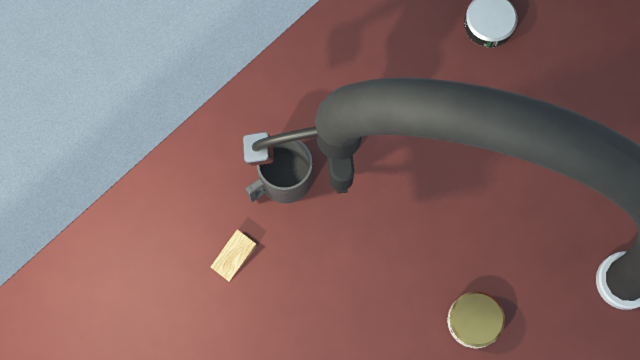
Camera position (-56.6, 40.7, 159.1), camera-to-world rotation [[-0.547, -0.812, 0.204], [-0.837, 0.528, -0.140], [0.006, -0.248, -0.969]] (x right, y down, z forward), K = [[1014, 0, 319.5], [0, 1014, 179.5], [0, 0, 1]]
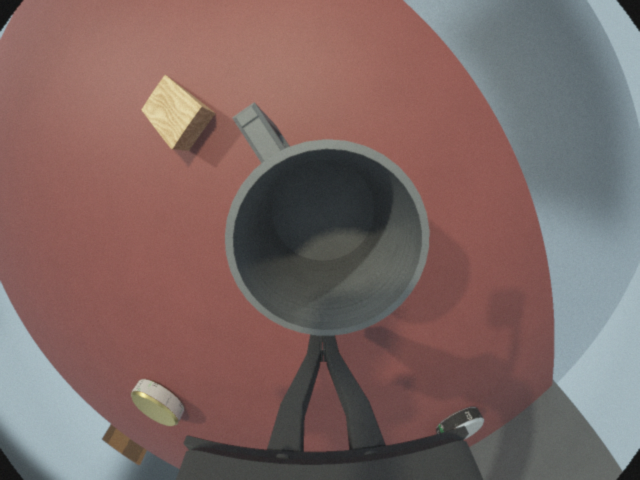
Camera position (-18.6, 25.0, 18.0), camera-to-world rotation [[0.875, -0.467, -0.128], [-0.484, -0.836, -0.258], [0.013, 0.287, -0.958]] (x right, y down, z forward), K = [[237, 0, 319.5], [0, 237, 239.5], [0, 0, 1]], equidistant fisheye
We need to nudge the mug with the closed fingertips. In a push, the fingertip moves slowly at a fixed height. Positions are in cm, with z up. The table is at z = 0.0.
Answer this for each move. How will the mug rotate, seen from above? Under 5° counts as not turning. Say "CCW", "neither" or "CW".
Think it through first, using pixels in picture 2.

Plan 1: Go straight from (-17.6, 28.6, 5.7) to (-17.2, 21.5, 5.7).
Center of mass: (319, 213)
Path: (300, 103) to (370, 216)
Looking along the push, its line passes 2.4 cm left of the center of mass.
Pushing on the left turns it clockwise.
Answer: CW
